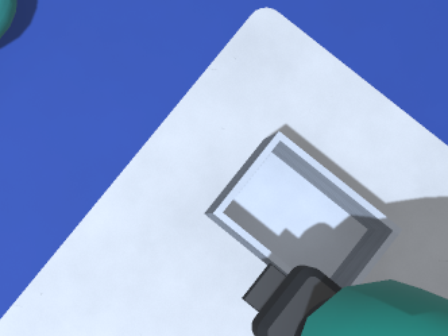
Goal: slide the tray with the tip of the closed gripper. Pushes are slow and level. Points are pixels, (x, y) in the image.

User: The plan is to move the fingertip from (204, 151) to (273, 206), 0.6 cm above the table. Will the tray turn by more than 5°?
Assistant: No
